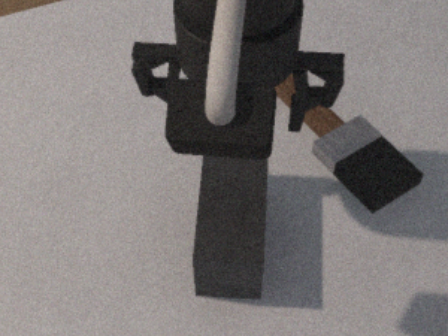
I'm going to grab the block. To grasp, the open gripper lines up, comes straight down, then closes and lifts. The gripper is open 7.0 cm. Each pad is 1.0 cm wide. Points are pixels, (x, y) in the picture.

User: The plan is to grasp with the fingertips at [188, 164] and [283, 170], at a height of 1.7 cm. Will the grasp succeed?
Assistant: No
